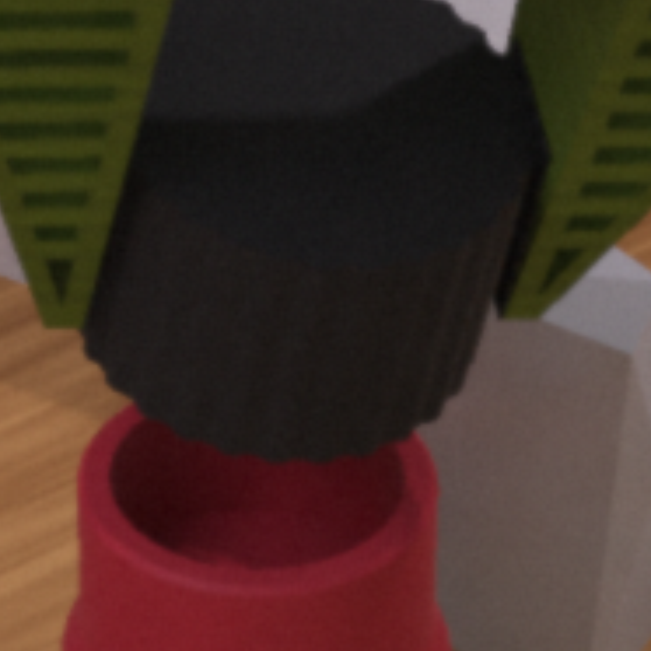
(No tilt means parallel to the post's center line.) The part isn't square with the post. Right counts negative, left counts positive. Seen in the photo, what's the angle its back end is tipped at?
-9.1°

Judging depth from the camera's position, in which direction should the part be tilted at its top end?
Away from the camera's position

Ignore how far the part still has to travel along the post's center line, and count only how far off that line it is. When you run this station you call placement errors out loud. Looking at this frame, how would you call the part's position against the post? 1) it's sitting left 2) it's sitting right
2

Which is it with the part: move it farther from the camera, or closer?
Move it closer to the camera, 6 mm.

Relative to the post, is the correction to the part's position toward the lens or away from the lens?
Toward the lens

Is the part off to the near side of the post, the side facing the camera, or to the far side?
far
